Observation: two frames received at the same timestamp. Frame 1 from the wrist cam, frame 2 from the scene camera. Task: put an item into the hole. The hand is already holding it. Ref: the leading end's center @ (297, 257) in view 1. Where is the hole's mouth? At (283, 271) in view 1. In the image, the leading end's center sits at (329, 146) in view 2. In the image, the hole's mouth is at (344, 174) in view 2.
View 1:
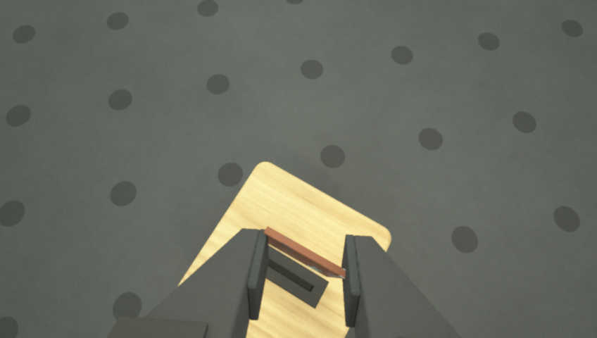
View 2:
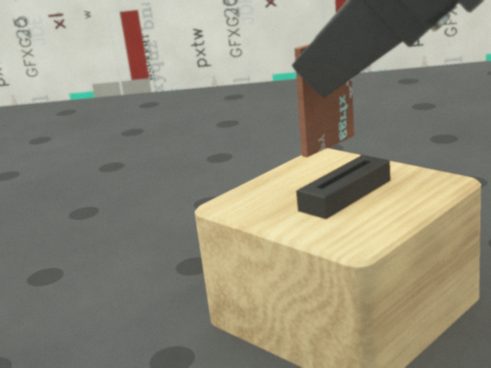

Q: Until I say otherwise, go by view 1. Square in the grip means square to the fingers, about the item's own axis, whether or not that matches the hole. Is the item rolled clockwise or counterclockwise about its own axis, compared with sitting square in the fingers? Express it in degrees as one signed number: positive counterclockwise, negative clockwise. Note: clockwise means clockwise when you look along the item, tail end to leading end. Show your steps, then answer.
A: Across its leading end, its midline runs from (268, 240) to (327, 274)
Square in the fingers, that would run from (263, 254) to (331, 259)
So it's rolled about 25° clockwise
Answer: -25
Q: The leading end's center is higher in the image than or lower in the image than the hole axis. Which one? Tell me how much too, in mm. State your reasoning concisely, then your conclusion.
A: Leading end at (297, 257), hole at (283, 271)
Gap along the axis ≈ 7.1 mm
Pushed straight in, it lands at (297, 258)
Its miss has a component of 13.6 px up in the image
Scale that way ≈ 2.81 px/mm
Offset = 13.6 / 2.81 = 4.8 mm
Answer: higher, 4.8 mm
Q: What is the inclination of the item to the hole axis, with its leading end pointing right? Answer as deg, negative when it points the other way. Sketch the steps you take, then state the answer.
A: Leading end at (297, 257)
30 mm back along its center line: (304, 252)
If it were straight, that would be at (299, 251)
The difference has a component of 5.5 px right
At about 3.77 px/mm, that's 5.5 / 3.77 = 1.5 mm
Its tail end leans asin(1.5 / 30) = 3° that way, so its leading end points left
Answer: -3
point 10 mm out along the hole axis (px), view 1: (283, 271)
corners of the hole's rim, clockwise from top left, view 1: (257, 251), (314, 286), (310, 292), (253, 257)
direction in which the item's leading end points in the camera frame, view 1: [-0.06, 0.30, 0.95]
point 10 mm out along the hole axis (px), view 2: (342, 142)
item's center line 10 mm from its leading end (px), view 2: (327, 114)
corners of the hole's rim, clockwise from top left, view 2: (315, 187), (364, 160), (371, 161), (322, 189)
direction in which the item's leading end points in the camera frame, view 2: [0.09, 0.94, 0.34]
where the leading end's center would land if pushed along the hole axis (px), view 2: (330, 168)
